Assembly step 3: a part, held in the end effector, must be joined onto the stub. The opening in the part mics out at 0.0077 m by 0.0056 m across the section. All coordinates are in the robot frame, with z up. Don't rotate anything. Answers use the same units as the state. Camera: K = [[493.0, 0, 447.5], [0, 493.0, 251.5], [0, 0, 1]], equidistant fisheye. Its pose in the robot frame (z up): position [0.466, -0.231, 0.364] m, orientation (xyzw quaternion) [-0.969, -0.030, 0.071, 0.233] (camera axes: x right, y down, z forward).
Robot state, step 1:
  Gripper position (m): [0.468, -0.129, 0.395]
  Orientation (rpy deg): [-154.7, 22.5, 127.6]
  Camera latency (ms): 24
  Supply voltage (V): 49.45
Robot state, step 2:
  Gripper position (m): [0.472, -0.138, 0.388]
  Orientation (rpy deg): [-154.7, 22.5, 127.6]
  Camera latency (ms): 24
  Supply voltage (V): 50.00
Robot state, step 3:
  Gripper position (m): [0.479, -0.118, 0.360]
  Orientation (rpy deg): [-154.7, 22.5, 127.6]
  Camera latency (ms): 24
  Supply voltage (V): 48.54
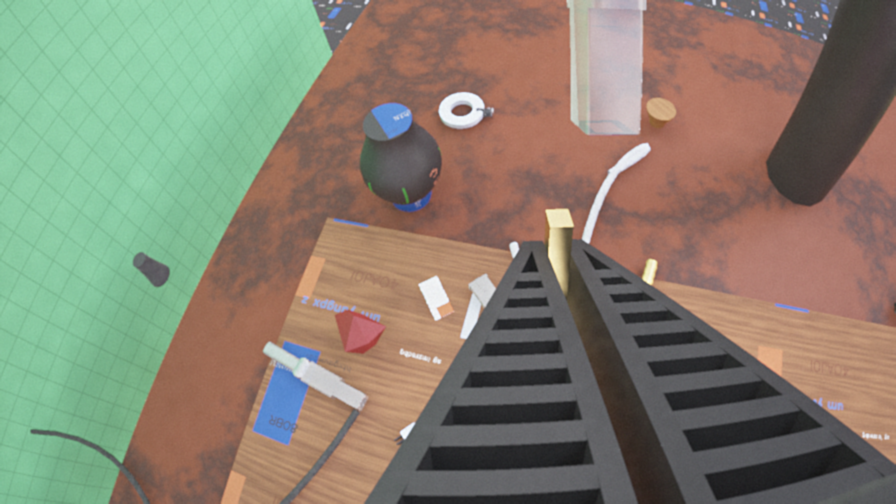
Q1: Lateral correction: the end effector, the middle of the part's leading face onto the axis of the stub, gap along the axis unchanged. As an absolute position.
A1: [0.471, -0.117, 0.359]
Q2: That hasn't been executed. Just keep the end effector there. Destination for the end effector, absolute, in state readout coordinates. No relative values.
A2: [0.479, -0.118, 0.360]
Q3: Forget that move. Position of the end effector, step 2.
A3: [0.472, -0.138, 0.388]
